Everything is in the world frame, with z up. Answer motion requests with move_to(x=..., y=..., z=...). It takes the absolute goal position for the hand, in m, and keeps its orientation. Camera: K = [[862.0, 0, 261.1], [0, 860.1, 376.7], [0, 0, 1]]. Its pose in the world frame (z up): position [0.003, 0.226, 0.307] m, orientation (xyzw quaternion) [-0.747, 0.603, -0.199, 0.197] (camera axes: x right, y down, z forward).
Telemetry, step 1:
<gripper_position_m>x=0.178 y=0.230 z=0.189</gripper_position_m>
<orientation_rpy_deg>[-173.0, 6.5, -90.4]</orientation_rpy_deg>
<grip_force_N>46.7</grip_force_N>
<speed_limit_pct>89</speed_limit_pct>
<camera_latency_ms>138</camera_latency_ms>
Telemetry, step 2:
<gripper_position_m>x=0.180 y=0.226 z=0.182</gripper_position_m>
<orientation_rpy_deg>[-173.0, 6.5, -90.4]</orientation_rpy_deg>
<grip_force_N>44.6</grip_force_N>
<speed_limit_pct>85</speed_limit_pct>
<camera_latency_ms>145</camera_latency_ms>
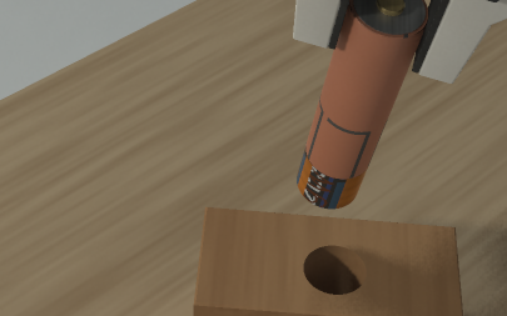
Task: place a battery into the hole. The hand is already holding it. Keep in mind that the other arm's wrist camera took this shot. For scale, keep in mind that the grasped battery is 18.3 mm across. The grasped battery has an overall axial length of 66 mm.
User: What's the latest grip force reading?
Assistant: 44.6 N
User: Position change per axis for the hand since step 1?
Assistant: x=0.002 y=-0.004 z=-0.007
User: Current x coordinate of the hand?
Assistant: 0.180
